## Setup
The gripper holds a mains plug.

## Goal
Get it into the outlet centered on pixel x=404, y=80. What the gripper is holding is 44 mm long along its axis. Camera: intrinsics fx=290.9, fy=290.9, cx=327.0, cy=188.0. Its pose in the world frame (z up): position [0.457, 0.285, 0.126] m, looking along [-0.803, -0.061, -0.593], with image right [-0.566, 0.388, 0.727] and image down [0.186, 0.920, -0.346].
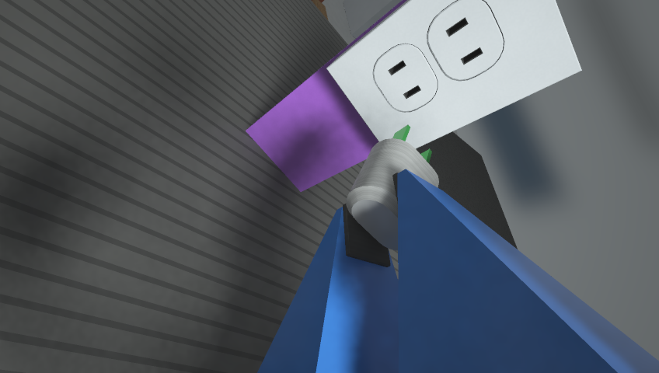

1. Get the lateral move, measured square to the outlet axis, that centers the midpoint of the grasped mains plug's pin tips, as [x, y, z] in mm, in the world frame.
[6.9, -12.7, 0.5]
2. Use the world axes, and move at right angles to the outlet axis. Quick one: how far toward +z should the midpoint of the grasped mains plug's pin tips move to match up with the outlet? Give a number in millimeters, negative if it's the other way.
0.5
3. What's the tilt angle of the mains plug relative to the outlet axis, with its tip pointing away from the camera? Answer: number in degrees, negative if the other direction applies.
-5
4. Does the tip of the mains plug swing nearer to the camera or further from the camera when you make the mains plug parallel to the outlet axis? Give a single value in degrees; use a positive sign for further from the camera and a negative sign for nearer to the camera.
5
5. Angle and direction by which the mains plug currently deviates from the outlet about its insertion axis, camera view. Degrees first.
8° counterclockwise
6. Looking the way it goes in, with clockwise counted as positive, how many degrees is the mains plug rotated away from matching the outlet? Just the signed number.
-8
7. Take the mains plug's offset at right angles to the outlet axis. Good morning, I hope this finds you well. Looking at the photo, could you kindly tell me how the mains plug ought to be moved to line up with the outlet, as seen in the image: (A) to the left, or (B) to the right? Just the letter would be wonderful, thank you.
A
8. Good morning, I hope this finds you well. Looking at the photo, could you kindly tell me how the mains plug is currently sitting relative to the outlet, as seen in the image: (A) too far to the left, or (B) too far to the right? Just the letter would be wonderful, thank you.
B
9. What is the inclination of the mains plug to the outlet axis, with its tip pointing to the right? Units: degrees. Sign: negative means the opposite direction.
4
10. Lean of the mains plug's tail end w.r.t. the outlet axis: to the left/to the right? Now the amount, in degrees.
Left, 4 degrees
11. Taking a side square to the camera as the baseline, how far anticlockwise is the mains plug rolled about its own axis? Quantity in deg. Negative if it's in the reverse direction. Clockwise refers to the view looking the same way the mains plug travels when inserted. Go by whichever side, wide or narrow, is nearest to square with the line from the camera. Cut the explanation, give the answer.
-36
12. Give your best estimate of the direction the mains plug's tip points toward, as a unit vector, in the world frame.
[-0.87, -0.48, 0.11]
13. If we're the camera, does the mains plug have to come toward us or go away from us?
toward us
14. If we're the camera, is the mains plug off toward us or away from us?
away from us
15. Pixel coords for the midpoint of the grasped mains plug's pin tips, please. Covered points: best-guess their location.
(413, 141)
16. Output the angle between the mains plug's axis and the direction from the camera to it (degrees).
34 degrees
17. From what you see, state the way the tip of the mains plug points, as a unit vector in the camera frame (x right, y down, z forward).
[0.39, -0.64, 0.66]
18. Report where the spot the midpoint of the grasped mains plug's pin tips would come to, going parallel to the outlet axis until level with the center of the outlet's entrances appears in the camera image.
(420, 107)
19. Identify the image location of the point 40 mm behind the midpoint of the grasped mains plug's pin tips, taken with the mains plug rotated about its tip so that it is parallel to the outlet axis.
(400, 212)
